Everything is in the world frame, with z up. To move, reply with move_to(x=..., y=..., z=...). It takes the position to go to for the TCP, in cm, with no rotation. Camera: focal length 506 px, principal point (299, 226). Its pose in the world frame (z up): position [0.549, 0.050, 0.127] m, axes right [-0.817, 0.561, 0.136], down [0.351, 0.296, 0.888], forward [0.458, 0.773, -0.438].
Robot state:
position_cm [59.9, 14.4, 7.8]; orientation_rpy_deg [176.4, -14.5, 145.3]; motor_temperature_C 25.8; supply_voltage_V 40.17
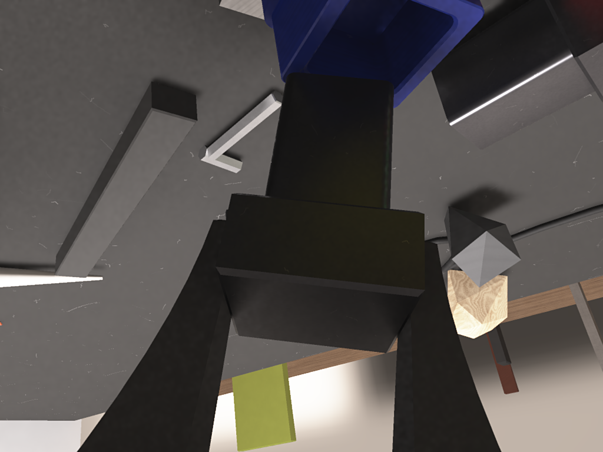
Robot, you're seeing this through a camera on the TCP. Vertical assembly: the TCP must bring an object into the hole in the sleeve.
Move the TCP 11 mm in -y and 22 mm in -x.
move_to(x=57.7, y=13.3, z=7.8)

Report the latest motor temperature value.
25.8 C

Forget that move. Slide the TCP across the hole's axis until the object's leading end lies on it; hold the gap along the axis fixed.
move_to(x=58.1, y=13.6, z=7.8)
